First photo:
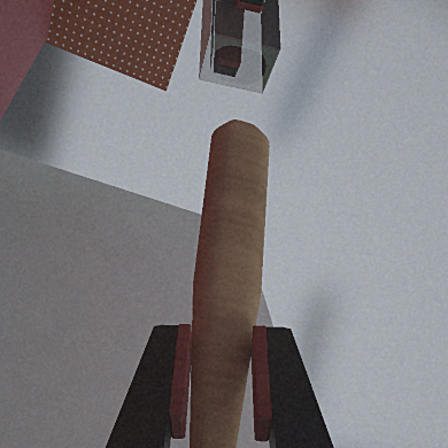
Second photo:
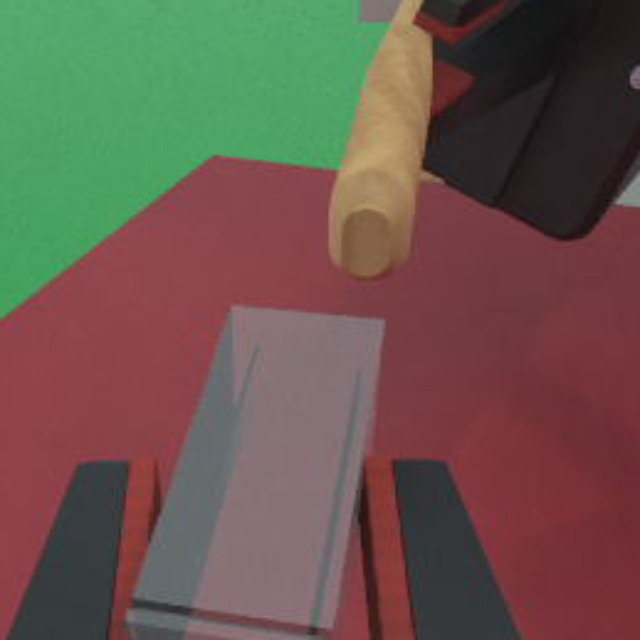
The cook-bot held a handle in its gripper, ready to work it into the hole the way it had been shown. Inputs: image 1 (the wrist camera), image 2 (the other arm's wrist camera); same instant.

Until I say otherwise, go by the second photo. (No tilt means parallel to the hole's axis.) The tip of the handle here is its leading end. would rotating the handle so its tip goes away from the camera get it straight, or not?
yes
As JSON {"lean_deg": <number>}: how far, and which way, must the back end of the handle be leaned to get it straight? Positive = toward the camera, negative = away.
{"lean_deg": 4}
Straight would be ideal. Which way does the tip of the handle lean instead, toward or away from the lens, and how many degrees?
Toward the lens, 4°
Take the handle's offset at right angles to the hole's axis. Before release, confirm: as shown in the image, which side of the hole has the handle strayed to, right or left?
Right
